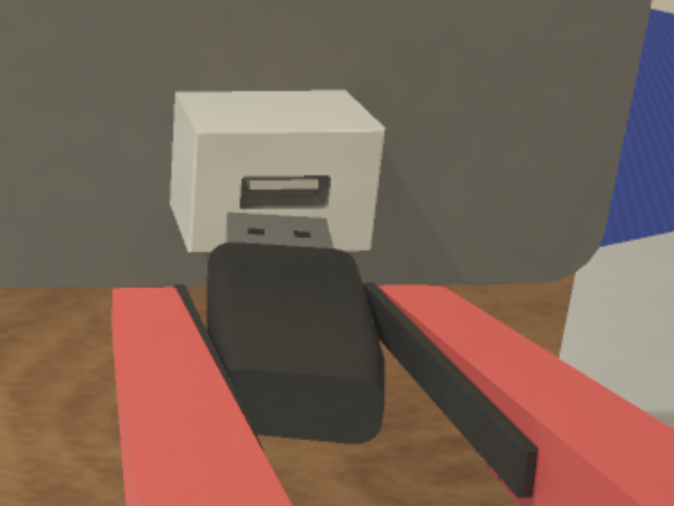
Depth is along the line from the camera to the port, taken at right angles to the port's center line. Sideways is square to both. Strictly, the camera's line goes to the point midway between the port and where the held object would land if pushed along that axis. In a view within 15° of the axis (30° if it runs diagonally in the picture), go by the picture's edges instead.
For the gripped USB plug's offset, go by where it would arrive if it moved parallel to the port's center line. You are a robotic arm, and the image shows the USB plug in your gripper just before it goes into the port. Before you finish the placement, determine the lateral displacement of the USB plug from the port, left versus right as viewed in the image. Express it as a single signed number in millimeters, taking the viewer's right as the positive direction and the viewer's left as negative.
-3.7 mm
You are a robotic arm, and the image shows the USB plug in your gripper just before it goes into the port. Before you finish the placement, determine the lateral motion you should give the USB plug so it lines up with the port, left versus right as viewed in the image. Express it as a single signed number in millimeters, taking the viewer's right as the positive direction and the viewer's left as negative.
+3.7 mm
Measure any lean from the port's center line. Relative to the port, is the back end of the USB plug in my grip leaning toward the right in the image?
No
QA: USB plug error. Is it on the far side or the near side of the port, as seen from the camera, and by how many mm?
Near side, 5.5 mm
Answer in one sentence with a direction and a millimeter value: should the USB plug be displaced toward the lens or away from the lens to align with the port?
It should be displaced 5.5 mm away from the lens.
